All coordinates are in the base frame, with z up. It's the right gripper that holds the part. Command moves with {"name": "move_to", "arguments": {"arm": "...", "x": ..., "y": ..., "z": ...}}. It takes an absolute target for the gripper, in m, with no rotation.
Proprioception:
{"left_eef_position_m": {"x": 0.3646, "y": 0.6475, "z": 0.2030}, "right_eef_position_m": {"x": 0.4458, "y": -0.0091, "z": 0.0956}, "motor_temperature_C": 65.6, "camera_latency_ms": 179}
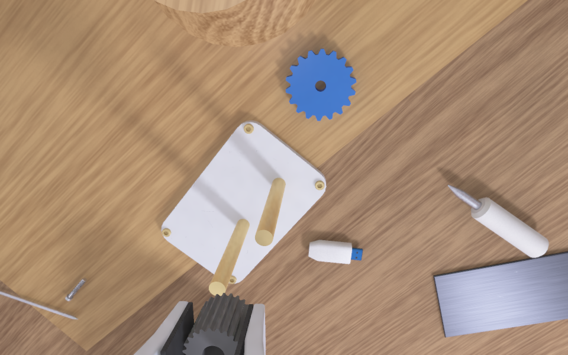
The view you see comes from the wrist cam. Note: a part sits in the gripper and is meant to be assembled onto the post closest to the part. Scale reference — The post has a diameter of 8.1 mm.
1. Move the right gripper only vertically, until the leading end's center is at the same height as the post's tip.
{"name": "move_to", "arguments": {"arm": "right", "x": 0.4458, "y": -0.0091, "z": 0.0787}}
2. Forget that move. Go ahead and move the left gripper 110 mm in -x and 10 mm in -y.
{"name": "move_to", "arguments": {"arm": "left", "x": 0.2546, "y": 0.6375, "z": 0.2030}}
